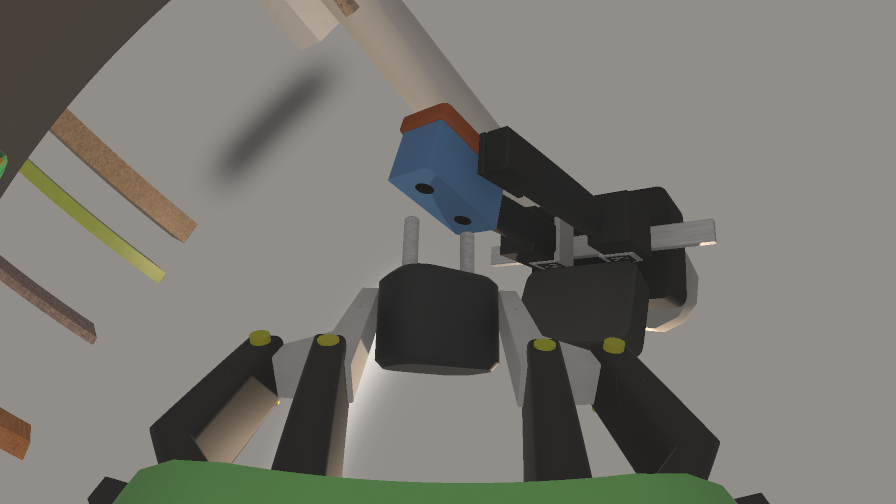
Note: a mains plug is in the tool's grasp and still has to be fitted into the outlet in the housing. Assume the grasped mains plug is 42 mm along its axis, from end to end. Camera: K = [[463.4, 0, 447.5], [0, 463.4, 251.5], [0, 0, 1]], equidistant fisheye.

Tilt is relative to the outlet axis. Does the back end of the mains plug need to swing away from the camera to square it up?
No

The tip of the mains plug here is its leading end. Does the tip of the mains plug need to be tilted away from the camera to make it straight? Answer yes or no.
yes

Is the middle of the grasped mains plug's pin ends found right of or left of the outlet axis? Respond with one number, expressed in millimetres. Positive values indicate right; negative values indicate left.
+0.4

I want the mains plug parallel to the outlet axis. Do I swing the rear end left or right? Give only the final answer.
Left

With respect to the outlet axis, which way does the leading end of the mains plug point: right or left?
Left

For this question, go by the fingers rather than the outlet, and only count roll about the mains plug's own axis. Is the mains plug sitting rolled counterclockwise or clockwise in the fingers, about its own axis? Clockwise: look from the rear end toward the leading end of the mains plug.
Clockwise

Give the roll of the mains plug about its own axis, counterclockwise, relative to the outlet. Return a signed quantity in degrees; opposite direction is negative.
+20

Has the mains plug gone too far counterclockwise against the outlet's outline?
Yes

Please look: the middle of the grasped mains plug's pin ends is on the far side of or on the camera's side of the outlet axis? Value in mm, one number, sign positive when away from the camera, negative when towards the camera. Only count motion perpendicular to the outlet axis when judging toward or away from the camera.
+0.4
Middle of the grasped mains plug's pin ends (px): (440, 226)
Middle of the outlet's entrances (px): (444, 205)
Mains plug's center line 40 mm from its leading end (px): (437, 362)
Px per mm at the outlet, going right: 3.3
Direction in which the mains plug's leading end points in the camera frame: [0.02, -0.93, 0.36]
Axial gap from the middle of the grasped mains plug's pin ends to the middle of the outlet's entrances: 6.9 mm
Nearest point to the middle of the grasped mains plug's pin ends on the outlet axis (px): (439, 225)
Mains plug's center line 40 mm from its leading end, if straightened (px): (408, 357)
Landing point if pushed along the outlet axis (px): (445, 206)
